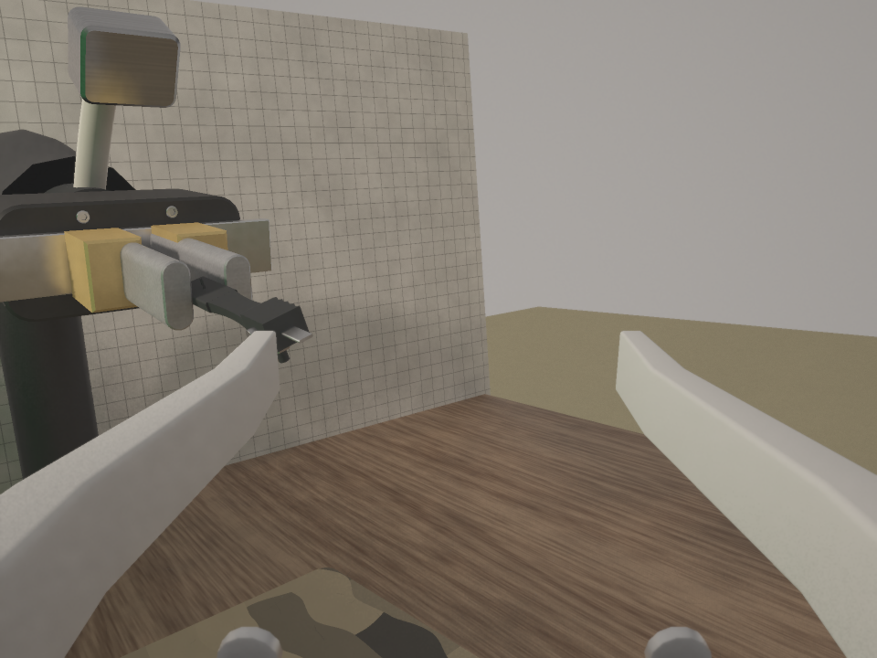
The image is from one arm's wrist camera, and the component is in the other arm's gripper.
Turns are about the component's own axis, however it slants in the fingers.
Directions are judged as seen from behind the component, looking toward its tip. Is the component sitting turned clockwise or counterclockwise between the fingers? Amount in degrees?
Clockwise, 17°
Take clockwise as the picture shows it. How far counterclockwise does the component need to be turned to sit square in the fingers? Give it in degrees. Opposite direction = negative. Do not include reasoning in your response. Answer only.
-17
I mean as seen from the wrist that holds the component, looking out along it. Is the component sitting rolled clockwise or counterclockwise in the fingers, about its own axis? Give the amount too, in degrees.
Clockwise, 17°
